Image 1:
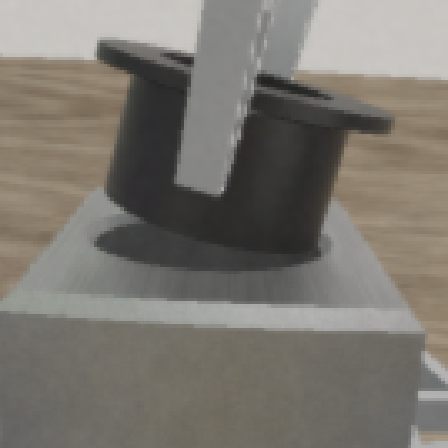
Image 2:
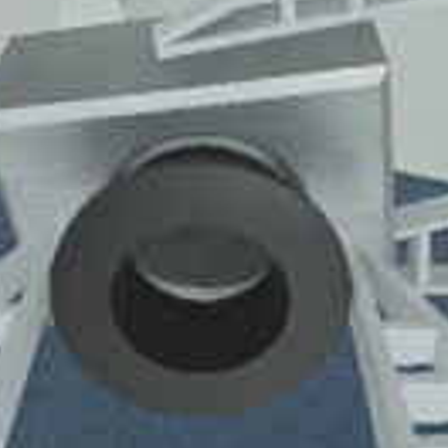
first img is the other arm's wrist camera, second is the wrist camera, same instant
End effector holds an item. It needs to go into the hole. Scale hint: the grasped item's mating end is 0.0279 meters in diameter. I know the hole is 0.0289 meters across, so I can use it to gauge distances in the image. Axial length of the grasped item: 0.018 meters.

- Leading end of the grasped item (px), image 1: (211, 212)
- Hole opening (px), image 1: (208, 235)
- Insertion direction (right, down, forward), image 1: [-0.05, 0.99, 0.12]
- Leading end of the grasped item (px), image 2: (203, 235)
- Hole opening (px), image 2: (204, 223)
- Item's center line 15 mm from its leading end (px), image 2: (200, 291)
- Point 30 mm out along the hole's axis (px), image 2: (201, 382)
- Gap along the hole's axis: 0.0029 m
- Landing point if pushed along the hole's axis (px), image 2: (203, 222)
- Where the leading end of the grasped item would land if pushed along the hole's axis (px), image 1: (210, 235)
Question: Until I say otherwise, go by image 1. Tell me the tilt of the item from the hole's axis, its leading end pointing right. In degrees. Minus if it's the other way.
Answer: -11.5
